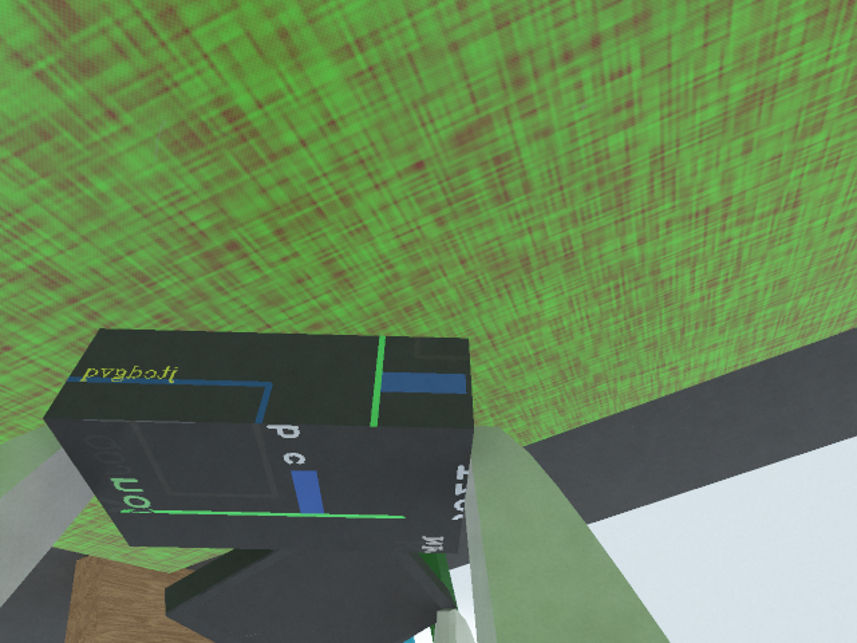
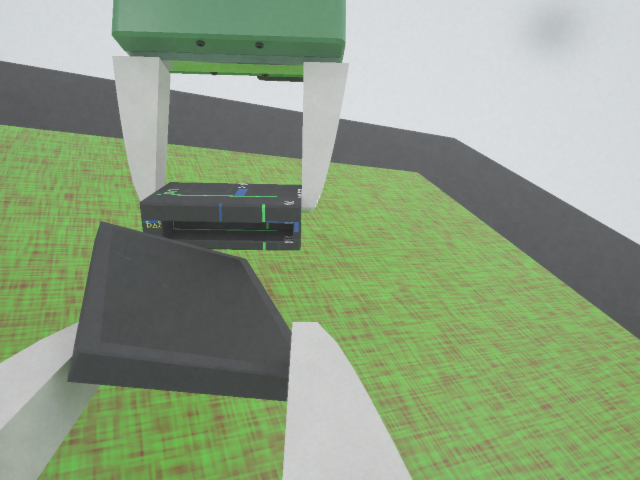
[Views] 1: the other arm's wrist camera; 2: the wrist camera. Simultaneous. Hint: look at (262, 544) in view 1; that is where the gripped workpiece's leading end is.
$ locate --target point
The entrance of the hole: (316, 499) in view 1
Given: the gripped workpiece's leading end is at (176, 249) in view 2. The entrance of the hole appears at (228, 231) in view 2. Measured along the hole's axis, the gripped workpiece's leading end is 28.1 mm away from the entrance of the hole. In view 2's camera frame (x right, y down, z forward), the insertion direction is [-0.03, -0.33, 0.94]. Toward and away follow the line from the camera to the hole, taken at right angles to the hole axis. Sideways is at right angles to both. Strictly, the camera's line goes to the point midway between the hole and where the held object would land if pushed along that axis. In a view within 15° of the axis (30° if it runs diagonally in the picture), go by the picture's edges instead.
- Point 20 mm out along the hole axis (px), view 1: (323, 534)
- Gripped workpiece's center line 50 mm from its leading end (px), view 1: (332, 600)
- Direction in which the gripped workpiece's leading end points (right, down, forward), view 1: [-0.33, -0.68, -0.66]
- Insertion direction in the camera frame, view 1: [0.03, -0.74, -0.67]
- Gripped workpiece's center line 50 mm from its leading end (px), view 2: (188, 297)
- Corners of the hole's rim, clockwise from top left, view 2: (161, 221), (292, 223), (292, 241), (163, 239)
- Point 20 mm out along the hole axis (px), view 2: (221, 244)
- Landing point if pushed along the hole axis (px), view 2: (191, 231)
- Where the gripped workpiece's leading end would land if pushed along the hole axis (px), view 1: (246, 497)
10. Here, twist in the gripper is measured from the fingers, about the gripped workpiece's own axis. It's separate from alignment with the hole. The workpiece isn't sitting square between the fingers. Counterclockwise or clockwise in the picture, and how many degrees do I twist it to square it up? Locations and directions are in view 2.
Counterclockwise, 23°
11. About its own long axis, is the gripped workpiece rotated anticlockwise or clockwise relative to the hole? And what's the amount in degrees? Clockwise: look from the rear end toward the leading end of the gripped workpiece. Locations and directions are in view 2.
Clockwise, 23°
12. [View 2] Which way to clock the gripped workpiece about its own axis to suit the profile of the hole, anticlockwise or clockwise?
Anticlockwise
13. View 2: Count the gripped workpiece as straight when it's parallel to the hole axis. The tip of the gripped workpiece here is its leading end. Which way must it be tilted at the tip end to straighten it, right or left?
right
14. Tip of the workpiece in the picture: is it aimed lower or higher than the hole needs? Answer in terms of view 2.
higher
